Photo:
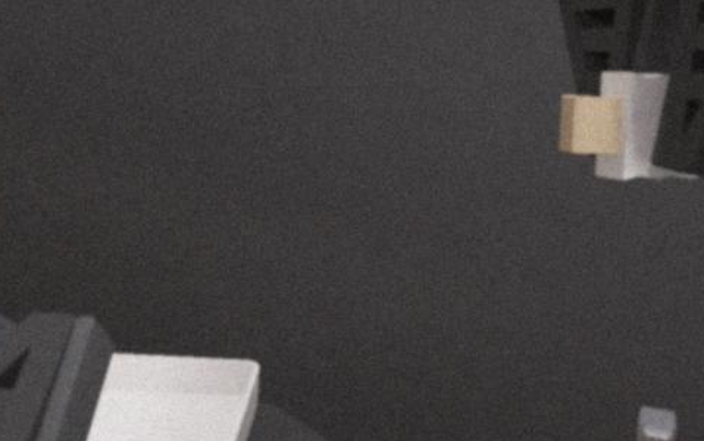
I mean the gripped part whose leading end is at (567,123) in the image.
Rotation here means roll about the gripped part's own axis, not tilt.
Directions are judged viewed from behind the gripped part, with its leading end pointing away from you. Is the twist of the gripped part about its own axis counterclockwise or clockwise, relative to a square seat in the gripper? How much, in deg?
0 degrees
